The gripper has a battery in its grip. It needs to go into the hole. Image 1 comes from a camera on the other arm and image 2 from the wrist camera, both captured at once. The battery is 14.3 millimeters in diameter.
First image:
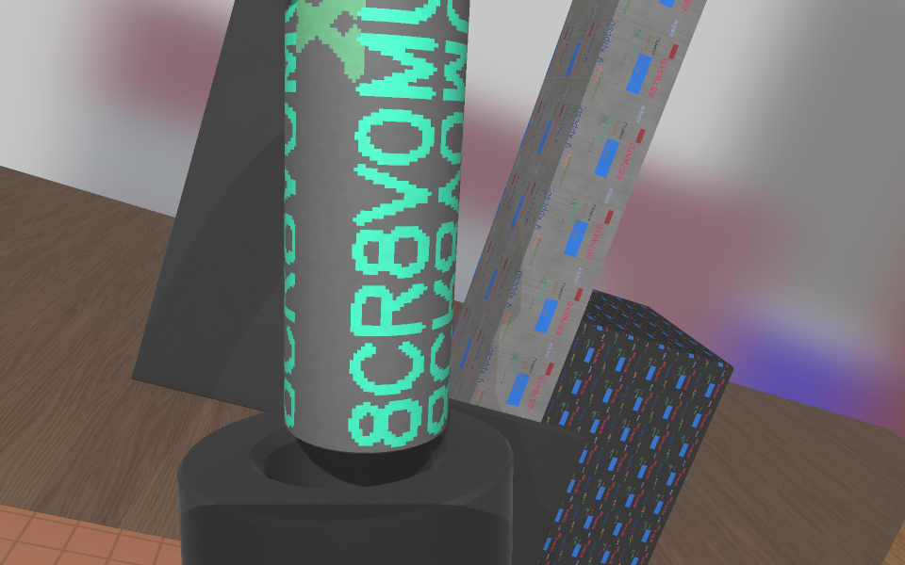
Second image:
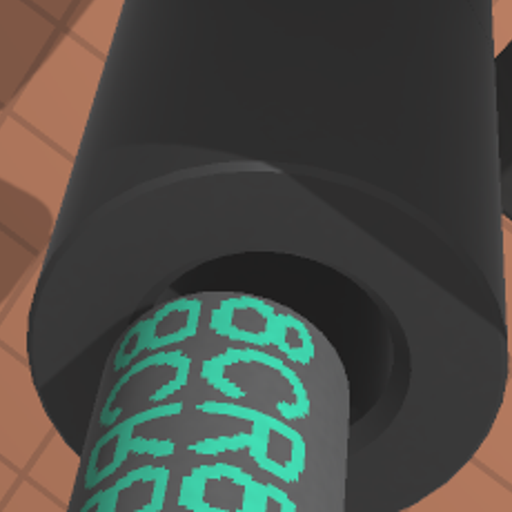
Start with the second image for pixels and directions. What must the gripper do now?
Swing the battery's back end 5.2° to the far side, pivoting on its tip. Move the battery 2 mm right and 1 mm to the near side. Then guide it straight in.
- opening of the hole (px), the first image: (349, 448)
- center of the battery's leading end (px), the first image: (366, 421)
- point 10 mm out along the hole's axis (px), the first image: (347, 335)
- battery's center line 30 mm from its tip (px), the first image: (376, 70)
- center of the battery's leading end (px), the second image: (226, 392)
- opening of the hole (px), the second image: (266, 364)
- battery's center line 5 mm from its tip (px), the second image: (217, 450)
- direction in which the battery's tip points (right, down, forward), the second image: [0.02, -0.35, 0.94]
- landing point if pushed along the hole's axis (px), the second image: (229, 370)
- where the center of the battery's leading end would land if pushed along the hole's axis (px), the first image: (367, 440)

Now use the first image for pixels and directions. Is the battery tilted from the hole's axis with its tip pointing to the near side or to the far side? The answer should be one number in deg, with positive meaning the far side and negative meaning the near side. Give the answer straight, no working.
4.7

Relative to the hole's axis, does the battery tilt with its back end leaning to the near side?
yes
